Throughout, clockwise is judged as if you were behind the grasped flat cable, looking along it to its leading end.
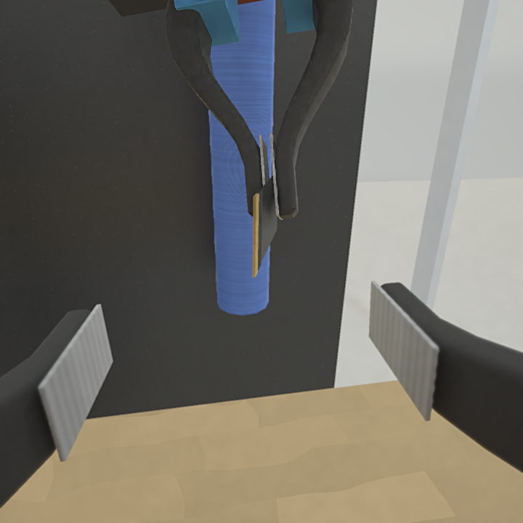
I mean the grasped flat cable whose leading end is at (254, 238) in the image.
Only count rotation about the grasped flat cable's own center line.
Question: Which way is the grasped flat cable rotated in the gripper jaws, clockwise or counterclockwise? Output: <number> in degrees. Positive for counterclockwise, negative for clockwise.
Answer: 8
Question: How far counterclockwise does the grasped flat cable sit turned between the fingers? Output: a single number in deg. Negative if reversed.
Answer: 8
